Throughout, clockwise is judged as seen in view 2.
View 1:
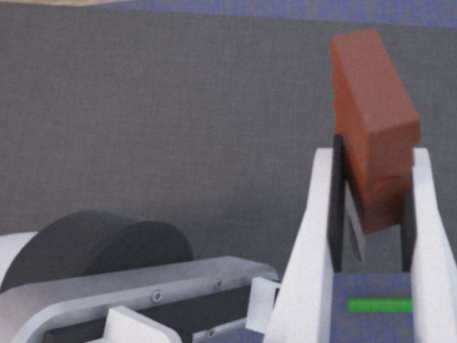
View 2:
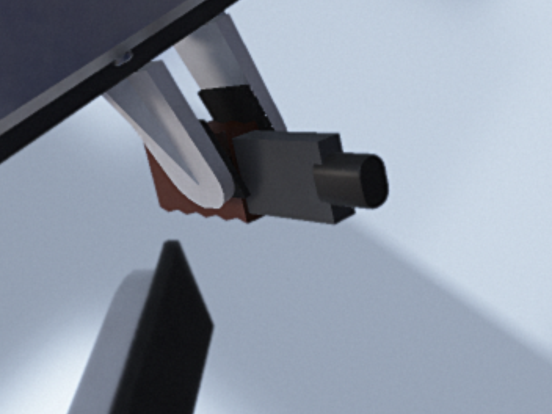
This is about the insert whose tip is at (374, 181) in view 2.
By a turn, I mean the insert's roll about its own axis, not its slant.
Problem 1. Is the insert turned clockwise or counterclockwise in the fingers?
Clockwise
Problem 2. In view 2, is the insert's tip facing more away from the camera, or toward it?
Toward
